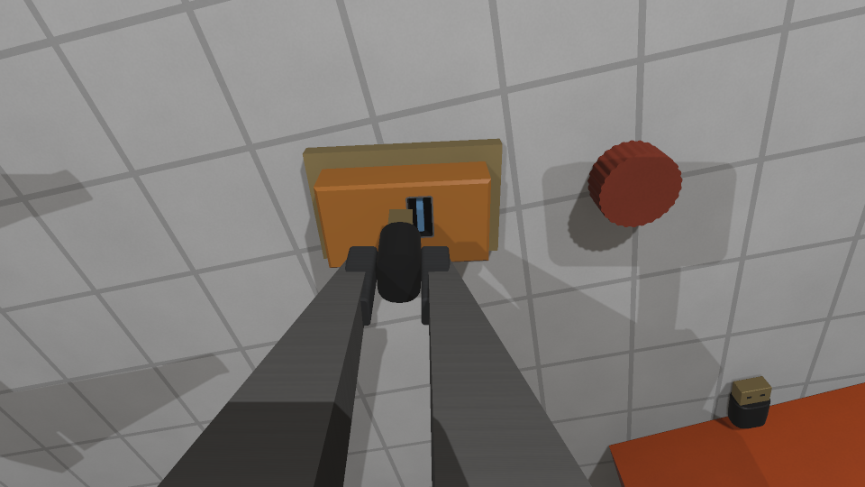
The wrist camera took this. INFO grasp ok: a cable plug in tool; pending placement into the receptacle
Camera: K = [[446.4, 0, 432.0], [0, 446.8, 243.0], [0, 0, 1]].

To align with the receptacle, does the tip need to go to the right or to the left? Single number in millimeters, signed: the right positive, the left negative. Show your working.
Tip at [401, 228], receptacle at [420, 217]
Gap along the axis ≈ 6.5 mm
Pushed straight in, it lands at [402, 219]
Its miss has a component of 18.0 px to the left
Scale that way ≈ 2.85 px/mm
Offset = 18.0 / 2.85 = 6.3 mm
Answer: 6.3

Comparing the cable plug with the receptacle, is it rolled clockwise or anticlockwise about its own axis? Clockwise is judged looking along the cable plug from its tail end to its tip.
clockwise

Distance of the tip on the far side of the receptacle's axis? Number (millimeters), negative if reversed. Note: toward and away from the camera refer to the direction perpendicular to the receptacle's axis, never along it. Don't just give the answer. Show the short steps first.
Tip at [401, 228], receptacle at [420, 217]
Gap along the axis ≈ 6.5 mm
Pushed straight in, it lands at [402, 219]
Its miss has a component of 2.2 px further from the camera
Scale that way ≈ 2.5 px/mm
Offset = 2.2 / 2.5 = 0.9 mm
Answer: 0.9

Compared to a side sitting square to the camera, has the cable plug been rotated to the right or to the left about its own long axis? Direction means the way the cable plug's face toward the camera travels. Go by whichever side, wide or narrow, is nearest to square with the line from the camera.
left

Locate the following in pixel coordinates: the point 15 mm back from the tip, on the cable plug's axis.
[400, 253]

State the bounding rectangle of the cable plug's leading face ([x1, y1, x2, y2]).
[389, 208, 413, 246]

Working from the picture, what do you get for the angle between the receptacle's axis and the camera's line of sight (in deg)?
29

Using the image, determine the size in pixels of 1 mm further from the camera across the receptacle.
2.5

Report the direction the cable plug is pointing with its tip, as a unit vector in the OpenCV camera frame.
[-0.03, -0.54, 0.84]

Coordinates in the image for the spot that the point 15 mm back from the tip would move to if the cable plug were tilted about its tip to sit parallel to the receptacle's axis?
[400, 252]

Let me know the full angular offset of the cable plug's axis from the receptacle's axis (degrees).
1
